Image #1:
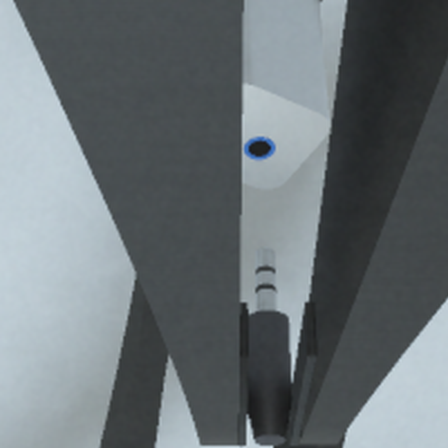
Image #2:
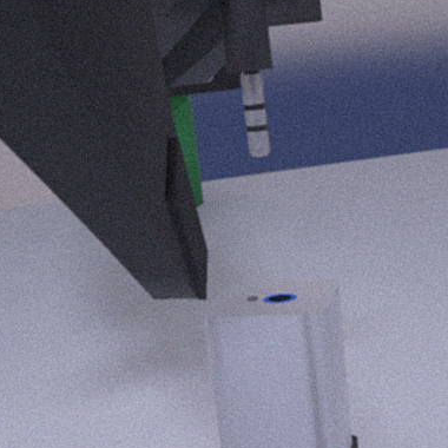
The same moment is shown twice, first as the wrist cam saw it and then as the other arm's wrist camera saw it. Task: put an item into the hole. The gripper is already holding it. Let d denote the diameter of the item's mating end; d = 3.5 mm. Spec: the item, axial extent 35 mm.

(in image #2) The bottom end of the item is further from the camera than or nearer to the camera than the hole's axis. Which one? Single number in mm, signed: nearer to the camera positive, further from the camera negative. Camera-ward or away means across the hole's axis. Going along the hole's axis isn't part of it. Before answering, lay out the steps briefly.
Image #2: tip at (260, 155), hole at (279, 298)
Image #1: tip at (264, 250), hole at (259, 148)
Let g be the gap along the axis, d the offset away from image #2's camera, and s the offset to the right in image #2
s ≈ -0.8 mm
In image #2 it looks 24.6 mm out along the axis: 0.96 g + 0.27 d = 24.6
In image #1 it looks 16.6 mm out along the axis: 0.75 g - 0.63 d + 0.22 s = 16.6
Solving: g = 24.8 mm, d = 2.9 mm
Answer: -2.9

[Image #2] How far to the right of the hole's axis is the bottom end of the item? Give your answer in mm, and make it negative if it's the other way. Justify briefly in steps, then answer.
Tip at (260, 155), hole at (279, 298)
Gap along the axis ≈ 24.8 mm
Pushed straight in, it lands at (275, 294)
Its miss has a component of 4.5 px to the left
Scale that way ≈ 5.64 px/mm
Offset = 4.5 / 5.64 = 0.8 mm
Answer: -0.8

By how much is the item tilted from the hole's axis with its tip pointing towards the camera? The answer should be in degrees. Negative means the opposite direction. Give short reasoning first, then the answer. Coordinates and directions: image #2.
If it were straight, the item would be seen about 84° from end-on
It's seen about 84° from end-on
Its rear end leans 84 - 84 = 0°
Answer: 0

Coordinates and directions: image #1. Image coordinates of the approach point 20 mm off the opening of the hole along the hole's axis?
(263, 237)

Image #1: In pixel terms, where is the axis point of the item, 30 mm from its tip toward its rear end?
(268, 409)

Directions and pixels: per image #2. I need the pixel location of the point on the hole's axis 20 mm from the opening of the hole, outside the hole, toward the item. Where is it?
(268, 185)

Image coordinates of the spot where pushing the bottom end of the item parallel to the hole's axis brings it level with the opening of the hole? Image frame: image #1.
(260, 137)

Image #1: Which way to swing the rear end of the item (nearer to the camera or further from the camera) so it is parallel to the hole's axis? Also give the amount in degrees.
0°
